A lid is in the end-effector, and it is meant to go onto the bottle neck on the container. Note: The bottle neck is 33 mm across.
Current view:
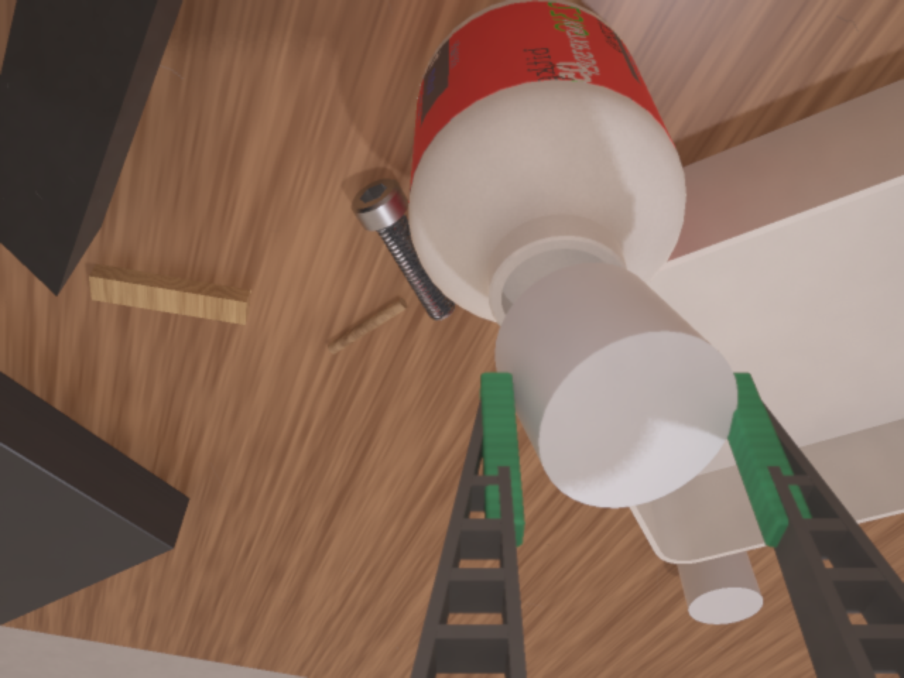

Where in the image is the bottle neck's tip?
(559, 296)

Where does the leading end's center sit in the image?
(579, 343)

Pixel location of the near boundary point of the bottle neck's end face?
(549, 241)

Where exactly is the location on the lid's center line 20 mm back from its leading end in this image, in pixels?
(614, 390)

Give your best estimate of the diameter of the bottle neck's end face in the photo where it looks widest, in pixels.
137 px

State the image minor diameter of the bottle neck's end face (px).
105 px

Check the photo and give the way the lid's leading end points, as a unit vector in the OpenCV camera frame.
[-0.20, -0.46, 0.86]

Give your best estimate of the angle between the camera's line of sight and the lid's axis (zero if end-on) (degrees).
35°

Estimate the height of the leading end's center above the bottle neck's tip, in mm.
14 mm

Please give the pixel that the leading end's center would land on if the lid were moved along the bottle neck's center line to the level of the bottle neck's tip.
(571, 303)

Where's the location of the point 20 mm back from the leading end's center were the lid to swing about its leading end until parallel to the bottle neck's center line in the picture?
(592, 410)

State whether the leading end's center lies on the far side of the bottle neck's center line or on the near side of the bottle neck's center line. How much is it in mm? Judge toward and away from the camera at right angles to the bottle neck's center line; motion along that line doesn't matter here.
far side, 3 mm

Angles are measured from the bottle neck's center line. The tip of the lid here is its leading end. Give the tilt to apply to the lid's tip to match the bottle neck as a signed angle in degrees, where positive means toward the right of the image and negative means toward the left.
+14°

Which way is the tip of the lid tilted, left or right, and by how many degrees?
Left, 14 degrees

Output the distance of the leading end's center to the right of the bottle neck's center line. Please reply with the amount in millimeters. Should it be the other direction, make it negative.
3

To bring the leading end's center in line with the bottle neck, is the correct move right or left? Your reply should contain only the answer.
left

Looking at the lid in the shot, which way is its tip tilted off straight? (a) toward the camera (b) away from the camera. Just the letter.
b
